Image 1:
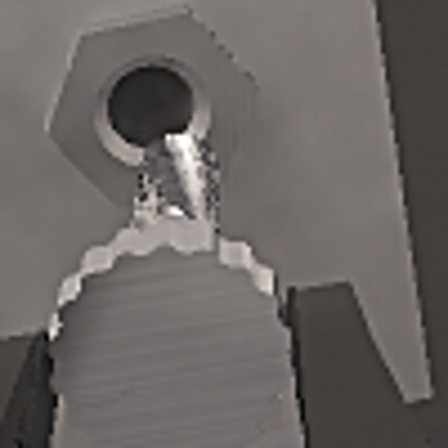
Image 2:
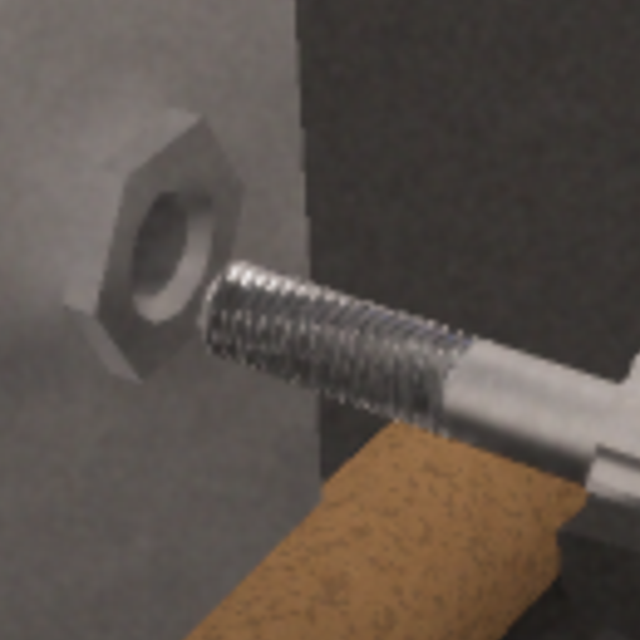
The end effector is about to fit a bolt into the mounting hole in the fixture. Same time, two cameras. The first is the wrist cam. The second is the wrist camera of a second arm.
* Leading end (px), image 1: (178, 169)
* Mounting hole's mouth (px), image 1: (152, 112)
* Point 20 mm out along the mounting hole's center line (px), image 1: (176, 185)
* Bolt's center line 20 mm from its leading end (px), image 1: (175, 241)
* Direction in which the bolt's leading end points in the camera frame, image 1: [0.02, -0.36, 0.93]
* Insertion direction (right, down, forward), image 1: [-0.11, -0.40, 0.91]
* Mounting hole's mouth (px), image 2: (172, 249)
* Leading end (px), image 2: (230, 307)
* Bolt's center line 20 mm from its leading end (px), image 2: (429, 376)
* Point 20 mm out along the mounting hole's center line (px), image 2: (388, 314)
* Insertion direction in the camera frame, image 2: [-0.83, -0.15, 0.54]
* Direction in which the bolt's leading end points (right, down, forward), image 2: [-0.75, -0.13, 0.65]
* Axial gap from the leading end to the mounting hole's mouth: 4 mm
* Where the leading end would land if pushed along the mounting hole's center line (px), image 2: (184, 293)
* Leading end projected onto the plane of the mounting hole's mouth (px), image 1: (173, 154)
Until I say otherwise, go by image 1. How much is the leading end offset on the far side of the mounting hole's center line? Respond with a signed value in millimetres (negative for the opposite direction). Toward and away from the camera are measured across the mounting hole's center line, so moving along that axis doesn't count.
5
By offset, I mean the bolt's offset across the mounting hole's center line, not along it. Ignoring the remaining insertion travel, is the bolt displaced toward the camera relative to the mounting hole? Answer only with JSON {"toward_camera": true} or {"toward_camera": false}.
{"toward_camera": false}
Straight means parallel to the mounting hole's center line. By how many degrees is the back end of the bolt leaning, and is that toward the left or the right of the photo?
7°, toward the left.
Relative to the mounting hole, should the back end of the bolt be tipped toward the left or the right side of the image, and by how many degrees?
Toward the right side, 7 degrees
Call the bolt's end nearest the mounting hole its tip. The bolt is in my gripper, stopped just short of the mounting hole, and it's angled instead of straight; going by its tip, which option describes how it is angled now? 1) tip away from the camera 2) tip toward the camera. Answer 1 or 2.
1
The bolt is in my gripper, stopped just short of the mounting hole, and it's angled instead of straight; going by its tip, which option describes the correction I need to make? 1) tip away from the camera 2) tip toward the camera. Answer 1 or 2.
2
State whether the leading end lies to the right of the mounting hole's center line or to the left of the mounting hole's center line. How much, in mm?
1 mm right
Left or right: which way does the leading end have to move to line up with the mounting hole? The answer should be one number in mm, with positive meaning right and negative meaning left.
-1
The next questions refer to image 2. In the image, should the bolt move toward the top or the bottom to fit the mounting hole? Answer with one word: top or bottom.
top
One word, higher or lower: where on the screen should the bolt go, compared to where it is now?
higher
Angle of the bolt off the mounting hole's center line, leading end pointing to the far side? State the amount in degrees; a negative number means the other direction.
8
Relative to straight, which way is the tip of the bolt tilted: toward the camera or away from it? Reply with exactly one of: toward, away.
away
